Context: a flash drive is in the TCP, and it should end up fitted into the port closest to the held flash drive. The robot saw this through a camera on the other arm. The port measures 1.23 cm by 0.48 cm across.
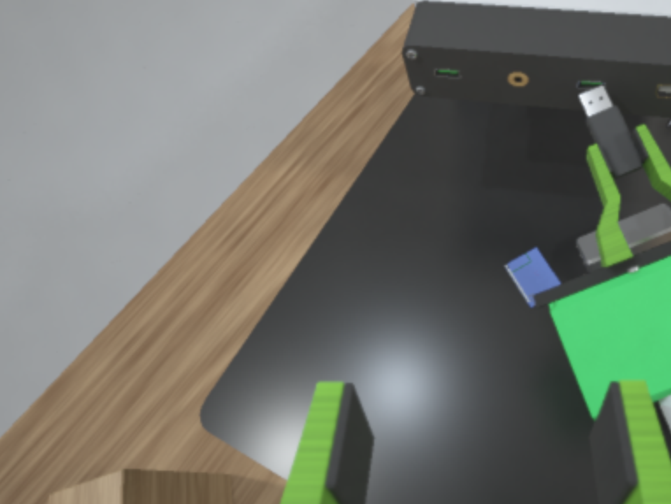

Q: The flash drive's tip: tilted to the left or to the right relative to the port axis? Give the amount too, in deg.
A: 26° left
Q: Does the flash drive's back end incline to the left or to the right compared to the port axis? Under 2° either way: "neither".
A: right
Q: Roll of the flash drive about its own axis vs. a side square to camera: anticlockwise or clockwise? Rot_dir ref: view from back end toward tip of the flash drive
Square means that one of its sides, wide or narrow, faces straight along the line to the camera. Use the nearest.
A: clockwise
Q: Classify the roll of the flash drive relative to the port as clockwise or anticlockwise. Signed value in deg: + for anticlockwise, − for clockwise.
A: +9
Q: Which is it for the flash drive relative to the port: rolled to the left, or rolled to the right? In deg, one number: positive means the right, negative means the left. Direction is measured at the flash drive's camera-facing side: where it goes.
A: -9
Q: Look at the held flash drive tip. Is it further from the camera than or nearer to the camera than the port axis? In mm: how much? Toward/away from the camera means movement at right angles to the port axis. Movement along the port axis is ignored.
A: 1.1 mm nearer
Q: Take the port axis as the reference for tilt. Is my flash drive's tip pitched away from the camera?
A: No.
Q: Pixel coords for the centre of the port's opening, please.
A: (591,85)
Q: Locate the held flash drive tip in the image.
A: (590,91)
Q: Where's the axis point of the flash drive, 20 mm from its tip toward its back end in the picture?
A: (607,128)
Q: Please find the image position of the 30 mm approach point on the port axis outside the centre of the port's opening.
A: (588,135)
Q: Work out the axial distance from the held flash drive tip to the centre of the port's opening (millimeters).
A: 4.9
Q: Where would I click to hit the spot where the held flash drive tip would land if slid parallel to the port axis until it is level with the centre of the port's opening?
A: (591,83)
